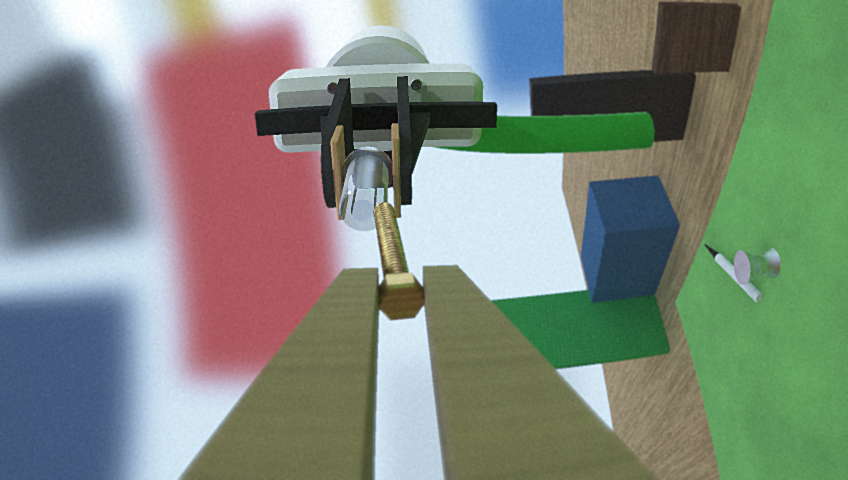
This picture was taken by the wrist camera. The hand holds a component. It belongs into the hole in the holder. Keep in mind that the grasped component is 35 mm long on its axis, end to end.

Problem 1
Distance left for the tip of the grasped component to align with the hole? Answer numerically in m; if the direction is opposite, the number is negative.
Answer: 0.0049

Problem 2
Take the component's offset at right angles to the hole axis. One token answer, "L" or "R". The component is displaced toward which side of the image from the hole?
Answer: R

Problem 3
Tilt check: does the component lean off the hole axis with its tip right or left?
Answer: left

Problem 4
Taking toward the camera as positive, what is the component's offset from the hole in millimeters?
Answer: 1.9 mm

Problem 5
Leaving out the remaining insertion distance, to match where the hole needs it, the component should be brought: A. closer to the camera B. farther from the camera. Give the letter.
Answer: B
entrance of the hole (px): (363, 210)
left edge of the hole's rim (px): (350, 210)
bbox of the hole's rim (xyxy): [350, 199, 375, 221]
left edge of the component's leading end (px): (373, 210)
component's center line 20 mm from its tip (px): (392, 256)
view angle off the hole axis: 27 degrees
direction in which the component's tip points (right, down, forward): [-0.16, -0.50, 0.85]
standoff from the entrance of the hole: 0.0029 m
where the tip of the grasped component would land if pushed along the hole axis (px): (384, 205)
